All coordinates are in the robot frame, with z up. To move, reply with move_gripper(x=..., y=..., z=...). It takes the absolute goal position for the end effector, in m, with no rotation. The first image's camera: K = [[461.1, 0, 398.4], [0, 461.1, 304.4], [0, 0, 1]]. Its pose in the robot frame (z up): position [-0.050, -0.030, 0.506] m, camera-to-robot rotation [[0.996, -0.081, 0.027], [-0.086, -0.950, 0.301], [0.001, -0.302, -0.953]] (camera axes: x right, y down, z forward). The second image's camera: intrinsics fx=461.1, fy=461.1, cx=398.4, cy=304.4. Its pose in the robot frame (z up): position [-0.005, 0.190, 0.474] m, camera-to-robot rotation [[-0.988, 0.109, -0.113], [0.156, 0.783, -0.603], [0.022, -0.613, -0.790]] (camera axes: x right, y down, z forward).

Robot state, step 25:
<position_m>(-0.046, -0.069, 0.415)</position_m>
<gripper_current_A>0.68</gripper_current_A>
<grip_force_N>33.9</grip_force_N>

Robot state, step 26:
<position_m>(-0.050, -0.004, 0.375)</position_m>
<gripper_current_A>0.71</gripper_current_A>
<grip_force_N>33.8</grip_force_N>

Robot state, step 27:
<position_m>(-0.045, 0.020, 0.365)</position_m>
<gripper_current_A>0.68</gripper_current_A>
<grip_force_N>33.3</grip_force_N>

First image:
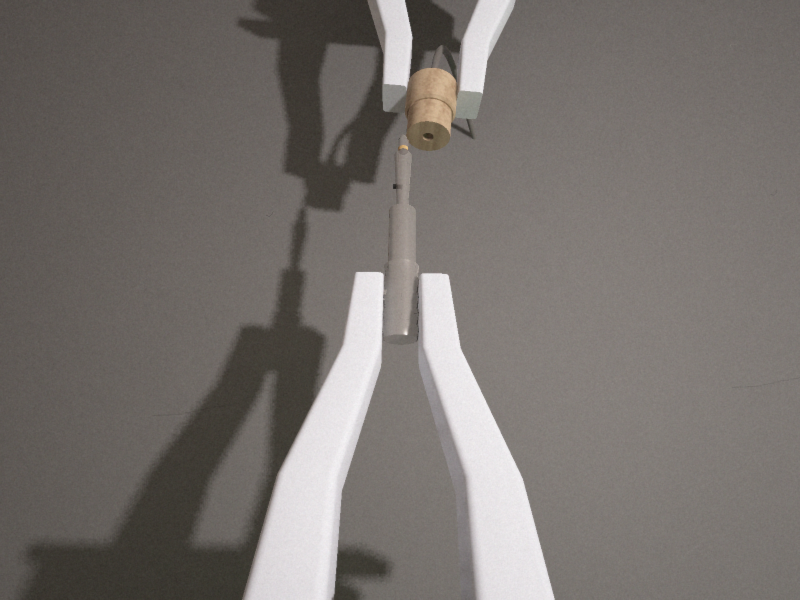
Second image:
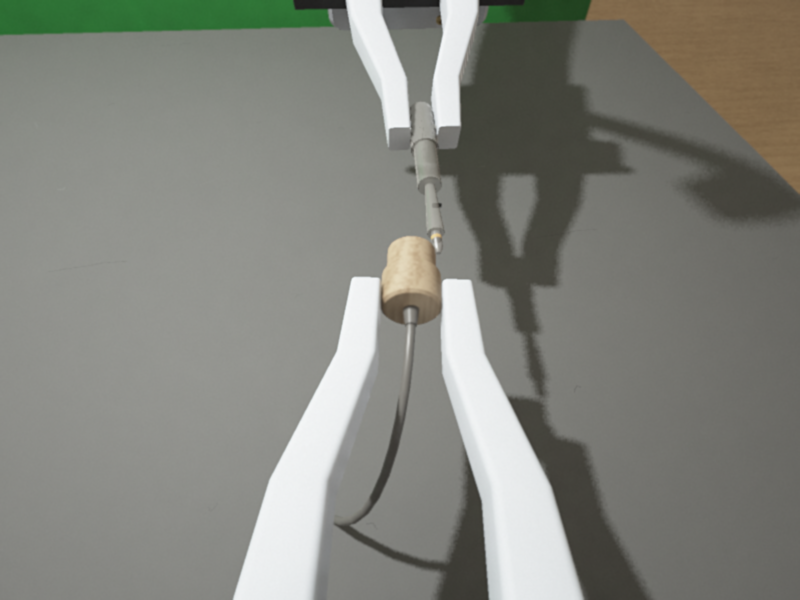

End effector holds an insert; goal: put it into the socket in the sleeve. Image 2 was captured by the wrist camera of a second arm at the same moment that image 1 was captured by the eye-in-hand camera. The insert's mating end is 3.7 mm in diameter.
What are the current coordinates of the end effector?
(-0.045, 0.020, 0.365)
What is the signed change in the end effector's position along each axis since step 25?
(0.001, 0.089, -0.050)
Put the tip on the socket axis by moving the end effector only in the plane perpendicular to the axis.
move_gripper(x=-0.036, y=0.018, z=0.365)
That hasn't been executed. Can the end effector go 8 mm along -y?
move_gripper(x=-0.045, y=0.012, z=0.365)
